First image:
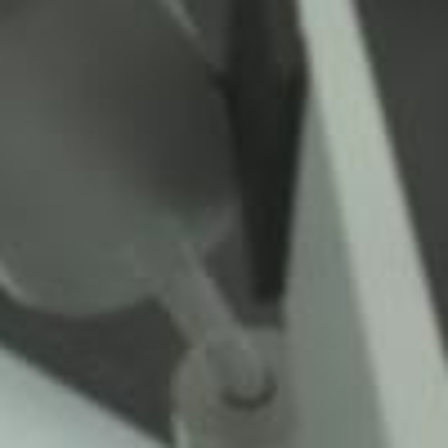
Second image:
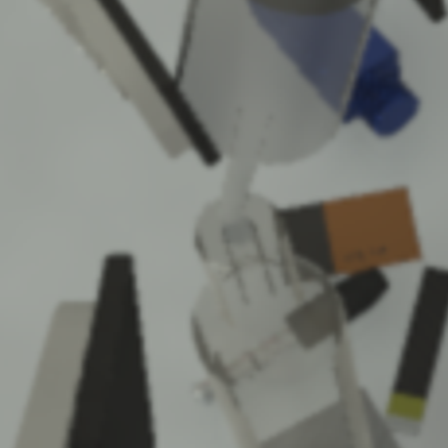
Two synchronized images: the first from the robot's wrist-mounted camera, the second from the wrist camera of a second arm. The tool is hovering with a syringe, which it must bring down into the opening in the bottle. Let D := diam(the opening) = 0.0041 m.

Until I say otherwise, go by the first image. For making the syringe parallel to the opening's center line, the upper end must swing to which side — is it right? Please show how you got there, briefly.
Bottom at (248, 382)
30 mm back along its center line: (66, 113)
If it were straight, that would be at (217, 78)
The difference has a component of 154.8 px left
At about 16.16 px/mm, that's 154.8 / 16.16 = 9.6 mm
Its upper end leans asin(9.6 / 30) = 19° that way, so its bottom points right
So: yes
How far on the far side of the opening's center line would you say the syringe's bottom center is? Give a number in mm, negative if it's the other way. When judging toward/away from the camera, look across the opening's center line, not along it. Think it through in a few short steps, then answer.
The first image: bottom at (248, 382), opening at (248, 385)
The second image: bottom at (230, 214), opening at (238, 230)
Let g be the gap along the axis, d the offset away from the first image's camera, and s the offset to the right in the first image
s ≈ 0.1 mm
In the first image it looks 0.2 mm out along the axis: 0.61 g + 0.79 d = 0.2
In the second image it looks 2.2 mm out along the axis: 0.46 g - 0.86 d - 0.21 s = 2.2
Solving: g = 2.2 mm, d = -1.4 mm
So: -1.4
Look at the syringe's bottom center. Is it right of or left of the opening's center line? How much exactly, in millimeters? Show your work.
Bottom at (248, 382), opening at (248, 385)
Gap along the axis ≈ 2.1 mm
Pushed straight in, it lands at (250, 401)
Its miss has a component of 0.9 px right
Scale that way ≈ 13.97 px/mm
Offset = 0.9 / 13.97 = 0.1 mm
So: right, 0.1 mm
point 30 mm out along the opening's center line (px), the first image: (217, 87)
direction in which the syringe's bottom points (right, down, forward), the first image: [0.41, 0.70, 0.58]
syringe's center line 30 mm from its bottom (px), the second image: (270, 51)
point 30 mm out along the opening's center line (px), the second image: (199, 105)
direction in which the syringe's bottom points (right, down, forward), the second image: [-0.25, 0.57, 0.78]
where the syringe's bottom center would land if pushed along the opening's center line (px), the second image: (232, 222)
